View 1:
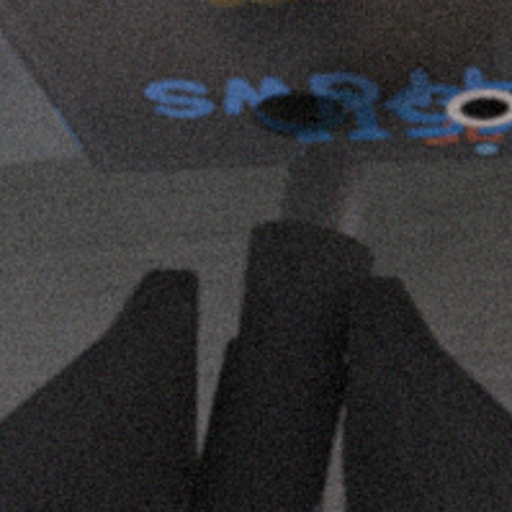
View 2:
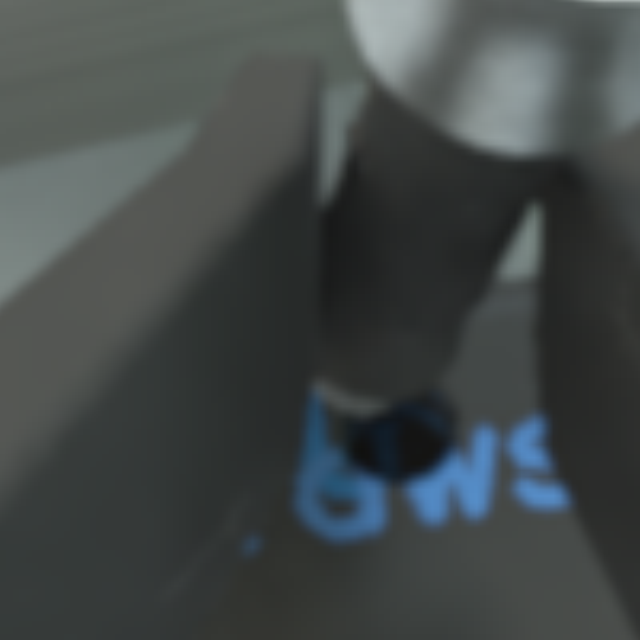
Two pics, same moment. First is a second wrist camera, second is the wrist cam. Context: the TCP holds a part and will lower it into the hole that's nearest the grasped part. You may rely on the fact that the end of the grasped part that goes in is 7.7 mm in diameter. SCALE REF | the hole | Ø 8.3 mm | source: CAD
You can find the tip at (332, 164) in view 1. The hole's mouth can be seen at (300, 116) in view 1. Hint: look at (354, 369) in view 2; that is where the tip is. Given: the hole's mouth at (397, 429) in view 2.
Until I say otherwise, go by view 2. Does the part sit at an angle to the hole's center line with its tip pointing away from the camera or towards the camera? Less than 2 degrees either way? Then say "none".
none
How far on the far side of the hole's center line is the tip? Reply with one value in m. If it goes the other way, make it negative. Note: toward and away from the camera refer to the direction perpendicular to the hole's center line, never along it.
+0.003
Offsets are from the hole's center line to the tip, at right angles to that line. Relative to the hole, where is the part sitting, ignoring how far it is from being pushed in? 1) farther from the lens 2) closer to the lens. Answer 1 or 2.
1
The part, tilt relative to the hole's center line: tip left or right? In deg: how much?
11 degrees left
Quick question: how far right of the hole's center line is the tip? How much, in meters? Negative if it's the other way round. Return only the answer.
-0.003
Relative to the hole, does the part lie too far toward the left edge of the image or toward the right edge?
It lies too far toward the left edge.
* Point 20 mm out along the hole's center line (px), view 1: (295, 325)
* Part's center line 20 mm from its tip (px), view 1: (286, 365)
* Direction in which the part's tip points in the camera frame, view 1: [0.19, -0.94, 0.28]
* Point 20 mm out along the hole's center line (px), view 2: (396, 308)
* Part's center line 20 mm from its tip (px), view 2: (409, 244)
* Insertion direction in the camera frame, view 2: [-0.08, 0.45, 0.89]
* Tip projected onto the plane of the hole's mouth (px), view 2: (355, 387)
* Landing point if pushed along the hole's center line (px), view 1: (332, 133)
